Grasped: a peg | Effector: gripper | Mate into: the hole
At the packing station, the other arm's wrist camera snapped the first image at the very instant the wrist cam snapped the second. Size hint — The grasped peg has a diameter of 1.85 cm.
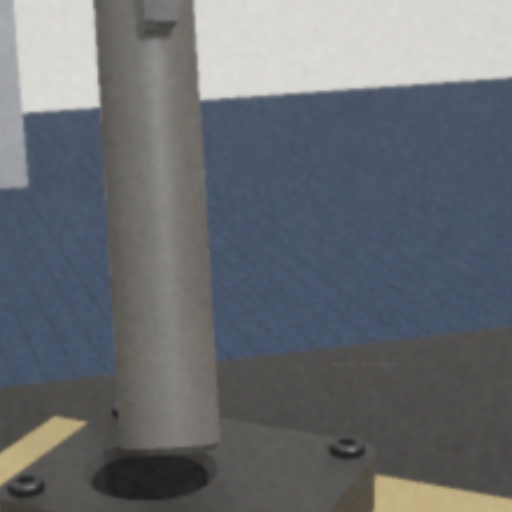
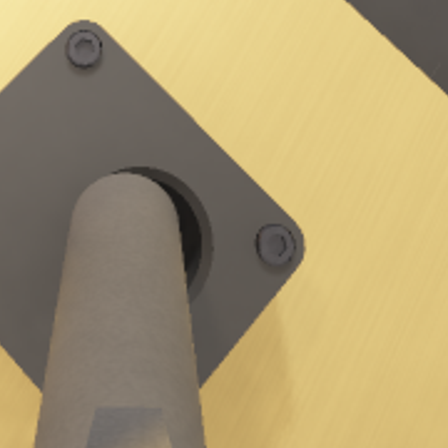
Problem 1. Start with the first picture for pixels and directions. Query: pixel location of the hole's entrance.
[150, 469]

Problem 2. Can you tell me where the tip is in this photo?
[170, 452]

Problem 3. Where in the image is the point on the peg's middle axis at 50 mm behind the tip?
[154, 181]

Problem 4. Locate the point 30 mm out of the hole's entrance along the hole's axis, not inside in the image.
[143, 318]

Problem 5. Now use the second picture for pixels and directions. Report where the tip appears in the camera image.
[124, 224]

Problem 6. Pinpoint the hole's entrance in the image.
[141, 244]

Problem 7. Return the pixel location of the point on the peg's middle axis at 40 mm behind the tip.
[122, 347]

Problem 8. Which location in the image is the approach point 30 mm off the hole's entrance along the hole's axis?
[160, 248]

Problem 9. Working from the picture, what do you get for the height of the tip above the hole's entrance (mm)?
4 mm

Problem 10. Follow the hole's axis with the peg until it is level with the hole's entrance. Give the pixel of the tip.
[122, 224]

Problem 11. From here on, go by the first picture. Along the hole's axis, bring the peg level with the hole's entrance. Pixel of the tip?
[171, 474]

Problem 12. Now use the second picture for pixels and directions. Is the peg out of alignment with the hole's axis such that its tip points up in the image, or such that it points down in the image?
Up

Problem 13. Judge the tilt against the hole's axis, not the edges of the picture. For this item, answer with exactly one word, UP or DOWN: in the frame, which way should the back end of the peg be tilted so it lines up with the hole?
UP

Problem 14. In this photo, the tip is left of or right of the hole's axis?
Left

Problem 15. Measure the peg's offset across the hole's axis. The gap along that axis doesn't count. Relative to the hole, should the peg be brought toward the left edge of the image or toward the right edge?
It should be brought toward the right edge.

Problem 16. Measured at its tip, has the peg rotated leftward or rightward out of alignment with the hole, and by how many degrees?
Rightward, 5°

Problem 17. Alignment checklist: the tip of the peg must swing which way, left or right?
left

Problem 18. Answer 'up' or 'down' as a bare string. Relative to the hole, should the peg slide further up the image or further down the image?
down

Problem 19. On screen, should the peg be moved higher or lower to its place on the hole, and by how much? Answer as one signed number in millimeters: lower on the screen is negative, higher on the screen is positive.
-3 mm
